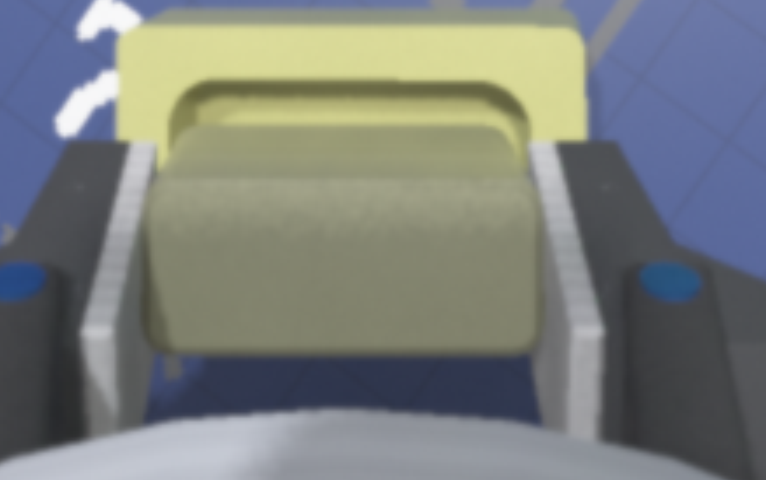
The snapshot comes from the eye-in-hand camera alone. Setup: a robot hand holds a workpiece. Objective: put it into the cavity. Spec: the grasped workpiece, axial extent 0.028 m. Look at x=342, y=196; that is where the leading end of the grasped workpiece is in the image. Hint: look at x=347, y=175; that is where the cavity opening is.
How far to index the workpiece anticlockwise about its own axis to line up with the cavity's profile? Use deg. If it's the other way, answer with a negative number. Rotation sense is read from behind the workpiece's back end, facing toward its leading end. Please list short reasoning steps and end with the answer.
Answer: Across its leading end, its midline runs from x=183, y=196 to x=502, y=196
Matched to the cavity, that would run from x=183, y=198 to x=502, y=195
So it's rolled about 1° clockwise
Final answer: +1
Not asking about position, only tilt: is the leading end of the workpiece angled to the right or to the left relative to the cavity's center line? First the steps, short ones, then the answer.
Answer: Leading end at x=342, y=196
20 mm back along its center line: x=342, y=245
If it were straight, that would be at x=314, y=247
The difference has a component of 27.8 px to the right
At about 11.01 px/mm, that's 27.8 / 11.01 = 2.5 mm
Its back end leans asin(2.5 / 20) = 7° that way, so its leading end points to the left
Final answer: left
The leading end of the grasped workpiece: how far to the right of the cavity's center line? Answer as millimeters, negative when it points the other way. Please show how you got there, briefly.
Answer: Leading end at x=342, y=196, cavity at x=347, y=175
Gap along the axis ≈ 13.5 mm
Pushed straight in, it lands at x=358, y=169
Its miss has a component of 10.5 px to the right
Scale that way ≈ 8.95 px/mm
Offset = 10.5 / 8.95 = 1.2 mm
Final answer: +1.2
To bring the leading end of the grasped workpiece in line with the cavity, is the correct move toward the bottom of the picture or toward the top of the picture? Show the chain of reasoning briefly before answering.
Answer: Leading end at x=342, y=196, cavity at x=347, y=175
Gap along the axis ≈ 13.5 mm
Pushed straight in, it lands at x=358, y=169
Its miss has a component of 6.5 px toward the top of the picture
Scale that way ≈ 9.16 px/mm
Offset = 6.5 / 9.16 = 0.7 mm
Final answer: down
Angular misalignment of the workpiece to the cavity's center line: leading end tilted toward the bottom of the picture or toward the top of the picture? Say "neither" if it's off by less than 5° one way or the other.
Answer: neither
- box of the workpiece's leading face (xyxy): [182, 132, 502, 261]
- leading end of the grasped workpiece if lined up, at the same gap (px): x=331, y=203
